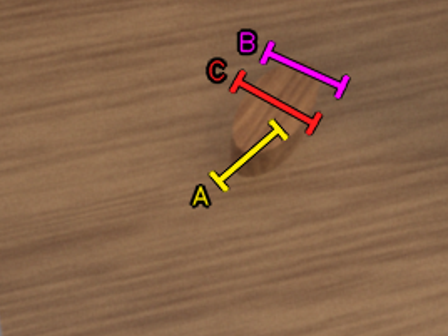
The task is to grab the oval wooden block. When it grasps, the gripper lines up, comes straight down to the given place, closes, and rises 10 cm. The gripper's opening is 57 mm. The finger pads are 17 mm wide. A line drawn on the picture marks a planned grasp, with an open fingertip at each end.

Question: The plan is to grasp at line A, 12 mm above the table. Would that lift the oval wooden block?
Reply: No
